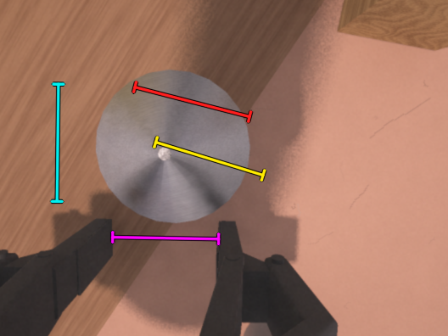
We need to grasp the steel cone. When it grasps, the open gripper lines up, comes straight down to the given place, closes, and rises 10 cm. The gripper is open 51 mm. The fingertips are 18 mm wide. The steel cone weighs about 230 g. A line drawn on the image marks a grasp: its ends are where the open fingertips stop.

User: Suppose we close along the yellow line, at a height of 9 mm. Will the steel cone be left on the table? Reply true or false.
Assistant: true
